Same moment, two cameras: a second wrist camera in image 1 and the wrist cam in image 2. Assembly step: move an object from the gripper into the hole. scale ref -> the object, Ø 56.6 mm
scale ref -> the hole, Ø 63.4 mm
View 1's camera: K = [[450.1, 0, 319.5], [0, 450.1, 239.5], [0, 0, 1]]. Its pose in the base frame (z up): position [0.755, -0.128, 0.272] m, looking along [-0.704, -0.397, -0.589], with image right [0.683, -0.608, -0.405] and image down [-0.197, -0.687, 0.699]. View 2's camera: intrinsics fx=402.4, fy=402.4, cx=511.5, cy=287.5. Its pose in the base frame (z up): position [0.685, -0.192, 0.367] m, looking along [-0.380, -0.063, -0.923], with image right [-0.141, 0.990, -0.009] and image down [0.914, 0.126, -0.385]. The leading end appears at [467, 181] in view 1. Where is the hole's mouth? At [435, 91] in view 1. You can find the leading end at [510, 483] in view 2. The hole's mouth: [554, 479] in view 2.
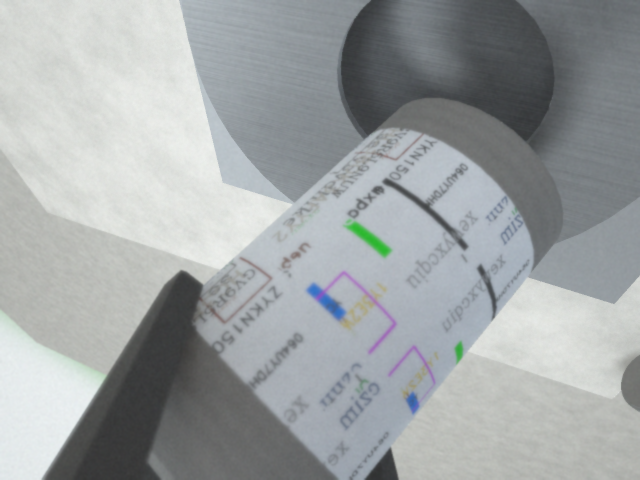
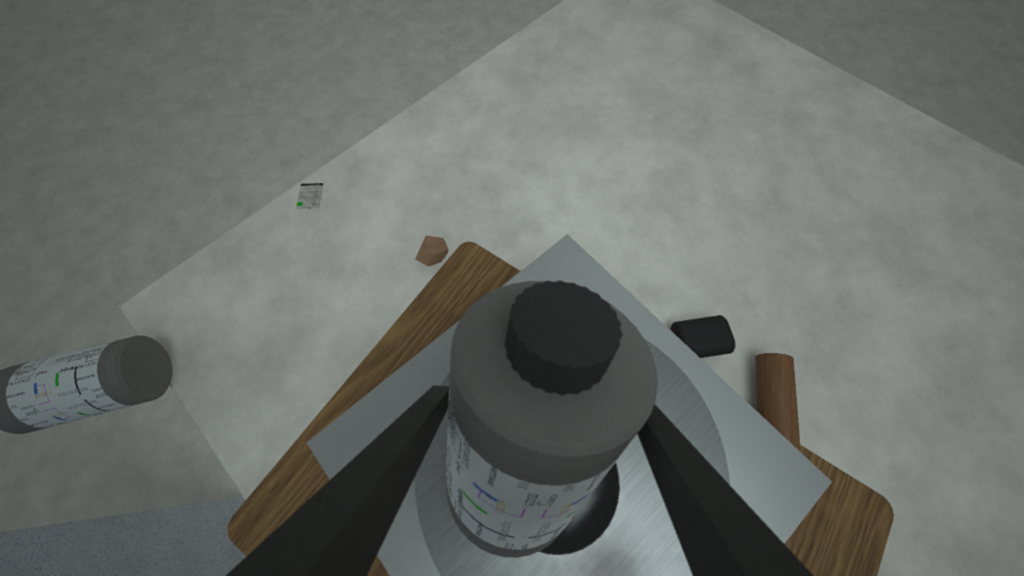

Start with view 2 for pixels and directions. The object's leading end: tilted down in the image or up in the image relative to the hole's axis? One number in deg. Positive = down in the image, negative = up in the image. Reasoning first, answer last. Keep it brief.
Leading end at [510, 483]
50 mm back along its center line: [527, 432]
If it were straight, that would be at [508, 493]
The difference has a component of 60.4 px up in the image
At about 3.17 px/mm, that's 60.4 / 3.17 = 19.1 mm
Its tail end leans asin(19.1 / 50) = 22° that way, so its leading end points down in the image
=> 22
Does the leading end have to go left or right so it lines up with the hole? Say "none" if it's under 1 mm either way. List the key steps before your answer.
Leading end at [510, 483], hole at [554, 479]
Gap along the axis ≈ 19.6 mm
Pushed straight in, it lands at [510, 481]
Its miss has a component of 43.9 px left
Scale that way ≈ 2.04 px/mm
Offset = 43.9 / 2.04 = 21.5 mm
=> right
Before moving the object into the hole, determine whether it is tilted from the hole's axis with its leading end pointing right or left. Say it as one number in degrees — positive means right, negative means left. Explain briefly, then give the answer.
Leading end at [510, 483]
50 mm back along its center line: [527, 432]
If it were straight, that would be at [508, 493]
The difference has a component of 19.7 px right
At about 2.91 px/mm, that's 19.7 / 2.91 = 6.8 mm
Its tail end leans asin(6.8 / 50) = 8° that way, so its leading end points left
=> -8
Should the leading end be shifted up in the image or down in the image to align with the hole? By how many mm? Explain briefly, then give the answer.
Leading end at [510, 483], hole at [554, 479]
Gap along the axis ≈ 19.6 mm
Pushed straight in, it lands at [510, 481]
Its miss has a component of 2.2 px down in the image
Scale that way ≈ 2.26 px/mm
Offset = 2.2 / 2.26 = 1.0 mm
=> up, 1.0 mm
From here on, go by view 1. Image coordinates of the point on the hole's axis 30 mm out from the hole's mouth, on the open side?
[405, 150]
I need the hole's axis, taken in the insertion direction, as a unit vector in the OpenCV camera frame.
[0.40, -0.70, 0.59]
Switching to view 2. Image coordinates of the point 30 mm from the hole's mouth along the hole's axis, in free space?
[561, 482]
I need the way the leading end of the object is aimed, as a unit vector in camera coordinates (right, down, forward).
[-0.13, 0.70, 0.70]
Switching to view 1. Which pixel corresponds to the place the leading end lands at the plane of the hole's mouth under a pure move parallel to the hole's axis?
[480, 141]
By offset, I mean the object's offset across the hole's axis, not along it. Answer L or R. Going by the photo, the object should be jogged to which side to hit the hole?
L
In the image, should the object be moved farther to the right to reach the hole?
No
